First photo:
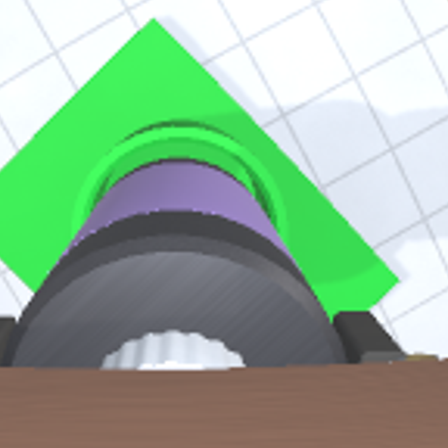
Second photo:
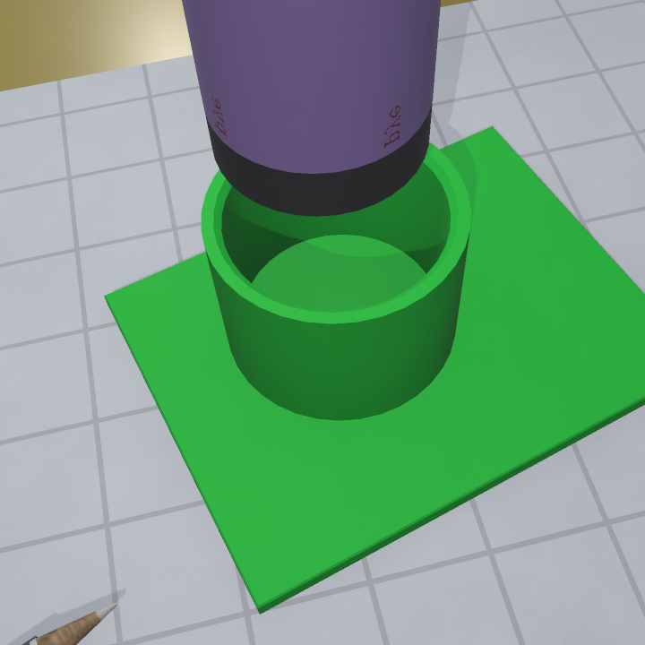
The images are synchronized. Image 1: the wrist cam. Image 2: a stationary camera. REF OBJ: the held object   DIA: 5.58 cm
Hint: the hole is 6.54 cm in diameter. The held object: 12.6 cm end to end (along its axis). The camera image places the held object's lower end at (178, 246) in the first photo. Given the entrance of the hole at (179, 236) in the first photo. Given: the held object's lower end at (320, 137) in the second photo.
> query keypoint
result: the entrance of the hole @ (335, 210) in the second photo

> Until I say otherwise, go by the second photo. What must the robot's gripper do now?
It's lined up and straight, so push it straight in.
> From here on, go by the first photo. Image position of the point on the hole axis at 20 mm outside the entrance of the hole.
(179, 248)
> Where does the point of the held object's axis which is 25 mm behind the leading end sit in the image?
(178, 267)
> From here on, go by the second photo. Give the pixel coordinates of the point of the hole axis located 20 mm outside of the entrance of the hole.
(332, 161)
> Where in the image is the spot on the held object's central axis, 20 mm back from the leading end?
(317, 77)
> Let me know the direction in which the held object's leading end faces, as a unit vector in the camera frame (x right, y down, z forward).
[0.04, 0.54, 0.84]
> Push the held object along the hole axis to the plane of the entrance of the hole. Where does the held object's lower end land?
(325, 209)
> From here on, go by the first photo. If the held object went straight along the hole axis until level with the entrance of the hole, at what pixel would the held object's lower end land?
(178, 228)
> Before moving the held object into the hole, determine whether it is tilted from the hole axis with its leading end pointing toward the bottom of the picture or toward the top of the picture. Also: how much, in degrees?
0°
